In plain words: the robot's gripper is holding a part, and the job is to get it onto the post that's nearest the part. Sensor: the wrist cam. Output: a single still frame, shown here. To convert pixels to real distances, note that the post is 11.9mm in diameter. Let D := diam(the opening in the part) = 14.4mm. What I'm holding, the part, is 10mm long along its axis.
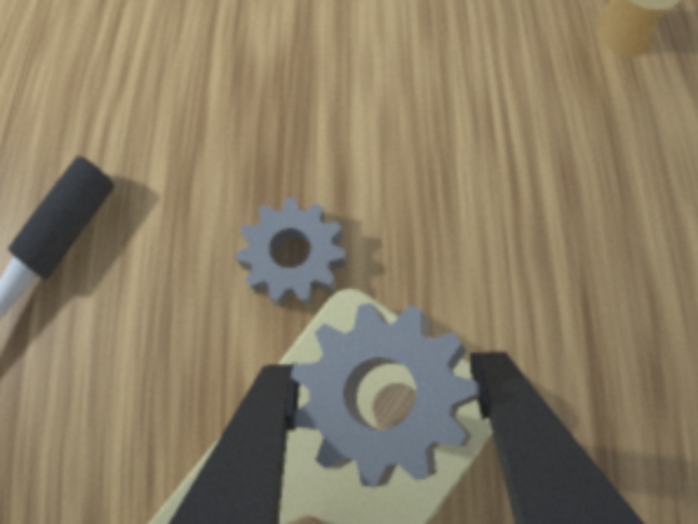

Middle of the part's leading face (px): [390, 397]
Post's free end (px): [397, 406]
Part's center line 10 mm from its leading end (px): [379, 393]
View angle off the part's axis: 14 degrees
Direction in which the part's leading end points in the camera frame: [0.21, 0.48, 0.85]
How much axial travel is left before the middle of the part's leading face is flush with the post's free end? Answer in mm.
Unclear when looking along the axis: roughly 15 to 32 mm. A side view would help.
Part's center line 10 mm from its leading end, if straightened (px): [390, 391]
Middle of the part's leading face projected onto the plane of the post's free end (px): [390, 407]
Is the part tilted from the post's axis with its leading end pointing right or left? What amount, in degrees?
Right, 13 degrees
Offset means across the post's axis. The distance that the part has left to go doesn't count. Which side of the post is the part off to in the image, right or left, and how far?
Left, 1.6 mm
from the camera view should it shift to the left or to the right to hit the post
to the right
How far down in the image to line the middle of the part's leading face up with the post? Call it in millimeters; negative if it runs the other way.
-0.2
